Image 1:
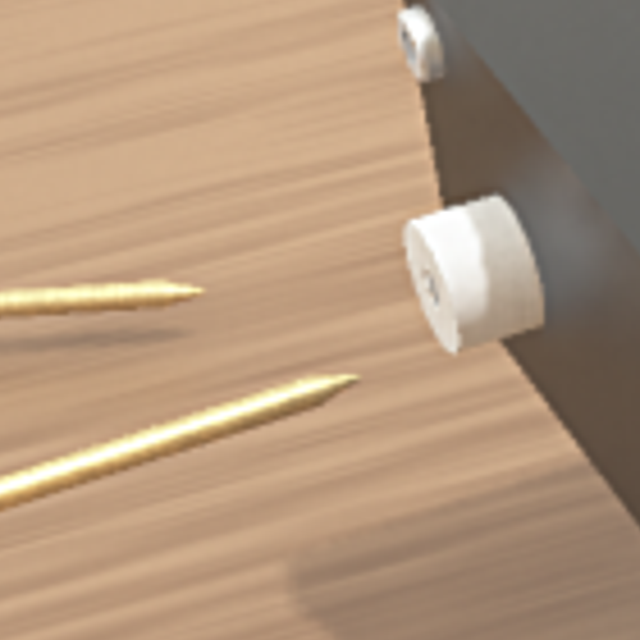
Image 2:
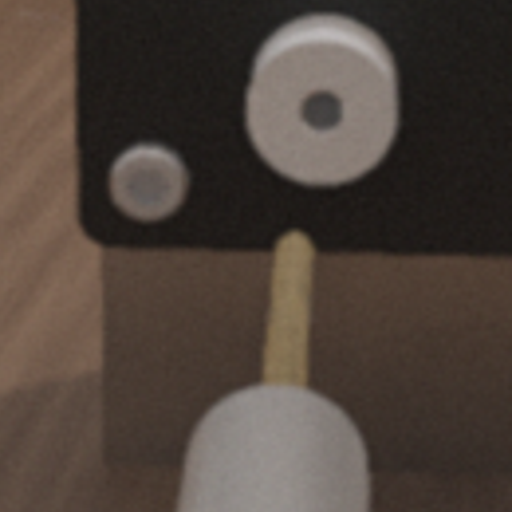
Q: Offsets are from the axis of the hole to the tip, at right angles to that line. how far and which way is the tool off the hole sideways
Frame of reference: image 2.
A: 0.8 mm left

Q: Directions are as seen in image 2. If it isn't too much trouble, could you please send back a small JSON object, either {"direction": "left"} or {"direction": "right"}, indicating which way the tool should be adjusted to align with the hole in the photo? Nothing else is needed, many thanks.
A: {"direction": "right"}

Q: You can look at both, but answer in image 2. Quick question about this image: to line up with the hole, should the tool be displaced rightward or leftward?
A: It should be displaced rightward.

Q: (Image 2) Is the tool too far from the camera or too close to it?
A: Too far from the camera, by 6.9 mm.

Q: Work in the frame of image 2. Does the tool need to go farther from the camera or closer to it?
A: Closer to the camera, by 6.9 mm.
